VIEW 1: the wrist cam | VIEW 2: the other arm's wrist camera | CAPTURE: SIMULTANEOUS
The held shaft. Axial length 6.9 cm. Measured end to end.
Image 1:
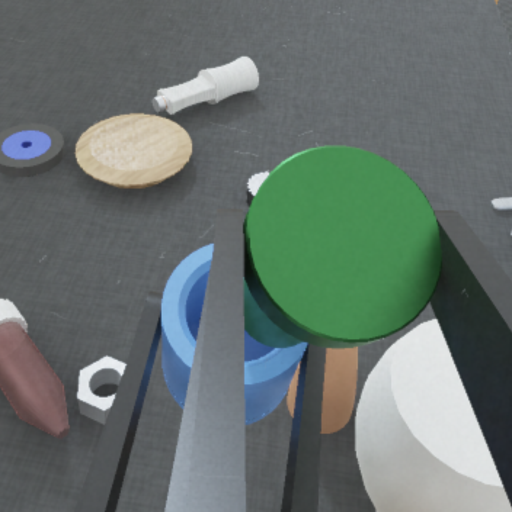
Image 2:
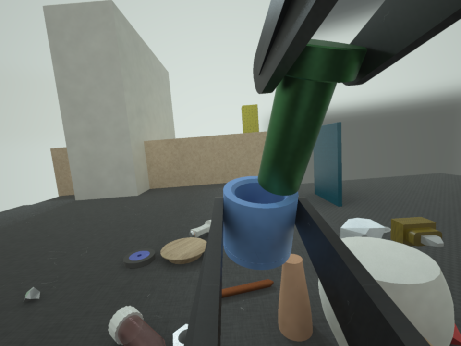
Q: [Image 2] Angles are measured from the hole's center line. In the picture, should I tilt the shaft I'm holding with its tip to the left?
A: No
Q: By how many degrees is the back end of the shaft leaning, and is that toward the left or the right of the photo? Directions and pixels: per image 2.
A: 8°, toward the right.
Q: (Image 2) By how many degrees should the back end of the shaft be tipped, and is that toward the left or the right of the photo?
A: 8°, toward the left.
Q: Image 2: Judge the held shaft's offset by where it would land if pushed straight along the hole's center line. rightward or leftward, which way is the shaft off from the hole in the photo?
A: rightward
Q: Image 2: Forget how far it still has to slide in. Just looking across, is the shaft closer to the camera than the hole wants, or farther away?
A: farther away
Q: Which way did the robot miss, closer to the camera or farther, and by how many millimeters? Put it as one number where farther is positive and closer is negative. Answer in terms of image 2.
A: +4 mm
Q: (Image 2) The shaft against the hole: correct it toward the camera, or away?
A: toward the camera
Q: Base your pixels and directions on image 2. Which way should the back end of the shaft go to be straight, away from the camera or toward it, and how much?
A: Away from the camera, 13 degrees.
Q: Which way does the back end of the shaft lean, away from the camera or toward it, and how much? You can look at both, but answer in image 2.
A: Toward the camera, 13 degrees.
